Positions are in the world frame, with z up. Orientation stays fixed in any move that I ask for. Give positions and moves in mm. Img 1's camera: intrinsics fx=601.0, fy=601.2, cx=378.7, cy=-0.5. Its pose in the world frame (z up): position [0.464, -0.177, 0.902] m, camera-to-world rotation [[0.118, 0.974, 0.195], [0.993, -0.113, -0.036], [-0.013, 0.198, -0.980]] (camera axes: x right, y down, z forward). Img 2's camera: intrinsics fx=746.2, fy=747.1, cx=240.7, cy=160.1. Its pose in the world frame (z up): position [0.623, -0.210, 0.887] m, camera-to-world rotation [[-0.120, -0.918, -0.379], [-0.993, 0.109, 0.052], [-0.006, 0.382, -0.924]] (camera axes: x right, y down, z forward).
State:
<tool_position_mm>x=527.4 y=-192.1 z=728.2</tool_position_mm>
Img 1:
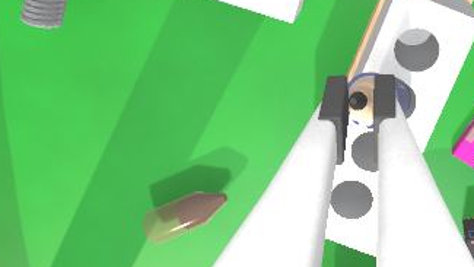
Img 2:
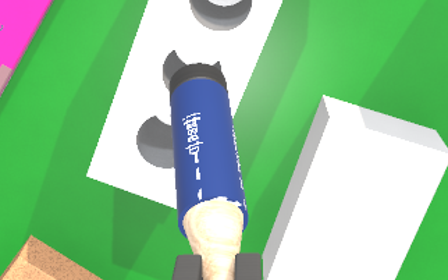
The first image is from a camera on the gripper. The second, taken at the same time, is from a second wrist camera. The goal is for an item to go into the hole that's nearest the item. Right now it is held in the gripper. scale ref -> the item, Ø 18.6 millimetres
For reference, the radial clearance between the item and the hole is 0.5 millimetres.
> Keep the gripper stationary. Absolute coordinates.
x=527.4 y=-192.1 z=728.2

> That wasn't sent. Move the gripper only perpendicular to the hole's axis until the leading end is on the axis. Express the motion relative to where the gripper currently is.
x=3.1 y=1.6 z=0.0
